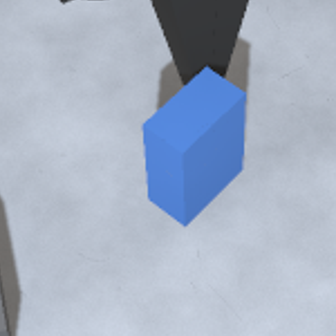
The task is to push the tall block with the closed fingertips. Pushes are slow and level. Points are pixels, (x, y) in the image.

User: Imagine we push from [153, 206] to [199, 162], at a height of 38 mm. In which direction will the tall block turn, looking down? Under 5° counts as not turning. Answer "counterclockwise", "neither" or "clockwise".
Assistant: counterclockwise
